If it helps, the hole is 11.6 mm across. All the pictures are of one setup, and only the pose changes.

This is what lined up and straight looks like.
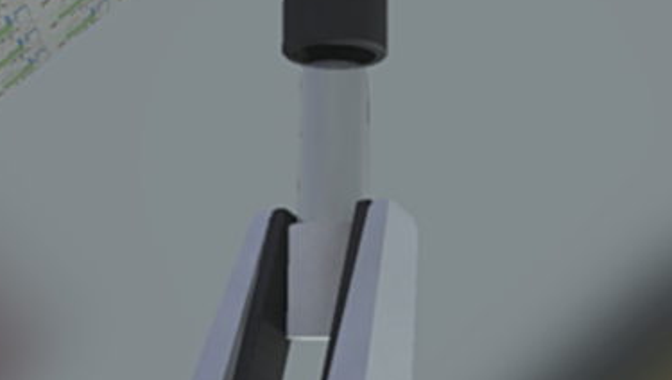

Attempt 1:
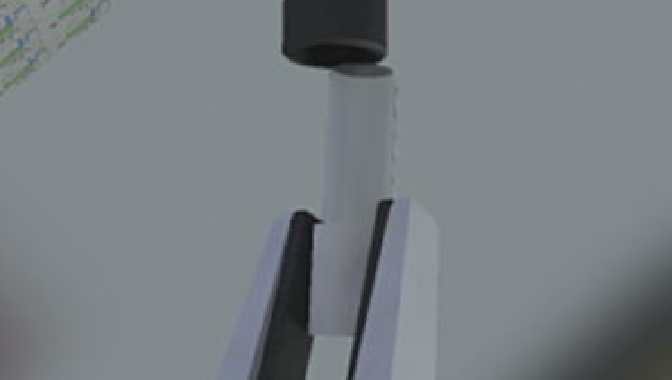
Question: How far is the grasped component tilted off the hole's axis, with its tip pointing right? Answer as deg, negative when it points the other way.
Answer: 2
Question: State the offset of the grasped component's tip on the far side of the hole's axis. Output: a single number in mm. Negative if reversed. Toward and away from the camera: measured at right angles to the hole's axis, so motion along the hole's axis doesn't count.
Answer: 2
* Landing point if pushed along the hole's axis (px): x=363, y=60
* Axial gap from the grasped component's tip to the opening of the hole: 2 mm

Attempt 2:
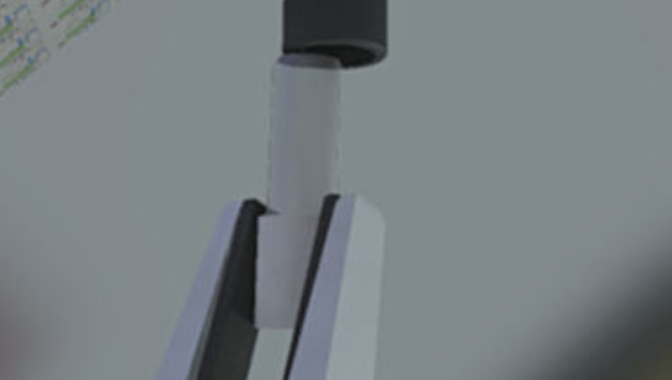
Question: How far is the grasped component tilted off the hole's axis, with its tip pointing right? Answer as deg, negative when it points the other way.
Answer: 1
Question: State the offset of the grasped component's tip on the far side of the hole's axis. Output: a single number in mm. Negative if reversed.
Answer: 1
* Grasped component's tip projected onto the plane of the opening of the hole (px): x=307, y=56
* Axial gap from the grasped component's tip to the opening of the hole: 1 mm

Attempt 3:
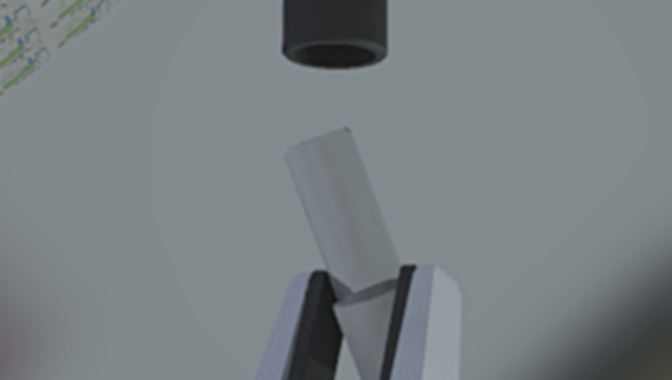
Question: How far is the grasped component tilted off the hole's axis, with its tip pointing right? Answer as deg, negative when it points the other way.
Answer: -21
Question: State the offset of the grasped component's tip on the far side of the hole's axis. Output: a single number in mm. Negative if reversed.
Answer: -4
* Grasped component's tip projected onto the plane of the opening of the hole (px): x=317, y=48
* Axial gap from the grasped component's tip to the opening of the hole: 12 mm

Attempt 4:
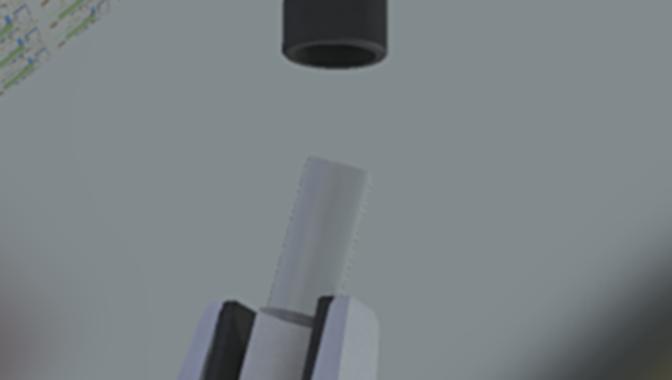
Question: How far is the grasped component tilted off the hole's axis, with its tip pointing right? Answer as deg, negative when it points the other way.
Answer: 14
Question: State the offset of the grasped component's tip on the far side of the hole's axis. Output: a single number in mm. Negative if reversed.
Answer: 1
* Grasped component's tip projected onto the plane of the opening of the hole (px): x=342, y=59
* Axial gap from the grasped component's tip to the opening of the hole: 15 mm

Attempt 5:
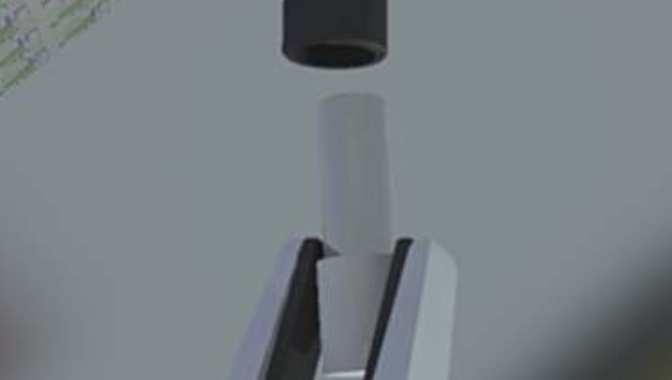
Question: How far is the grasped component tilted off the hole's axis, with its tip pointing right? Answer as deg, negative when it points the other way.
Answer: -4
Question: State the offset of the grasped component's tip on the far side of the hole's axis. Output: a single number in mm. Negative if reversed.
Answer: 0
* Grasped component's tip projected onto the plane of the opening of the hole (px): x=351, y=56
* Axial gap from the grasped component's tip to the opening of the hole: 7 mm

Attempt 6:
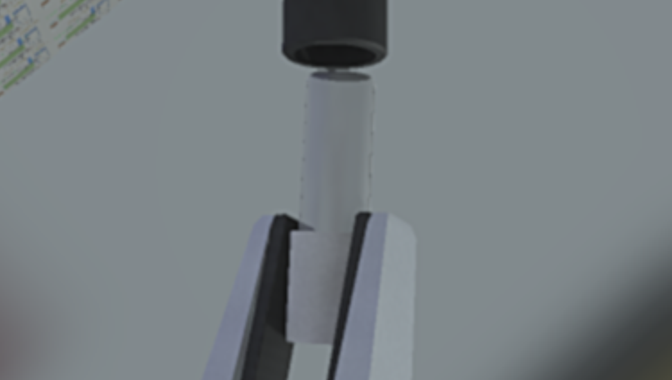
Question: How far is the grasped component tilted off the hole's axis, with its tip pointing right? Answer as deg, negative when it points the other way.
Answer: 2
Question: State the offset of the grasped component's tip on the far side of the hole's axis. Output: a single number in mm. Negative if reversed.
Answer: 2
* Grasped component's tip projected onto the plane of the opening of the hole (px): x=341, y=59
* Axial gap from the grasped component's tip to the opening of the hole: 2 mm

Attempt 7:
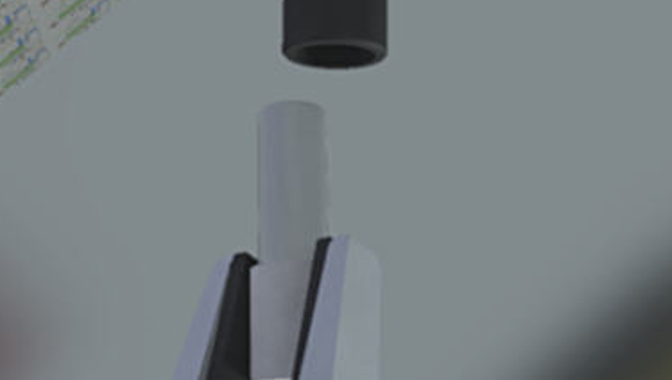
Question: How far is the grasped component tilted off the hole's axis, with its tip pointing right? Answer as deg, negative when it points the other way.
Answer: -2
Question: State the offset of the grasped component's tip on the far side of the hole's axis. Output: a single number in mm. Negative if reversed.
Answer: 1
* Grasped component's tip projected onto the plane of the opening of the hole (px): x=293, y=57
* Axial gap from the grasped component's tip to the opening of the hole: 8 mm
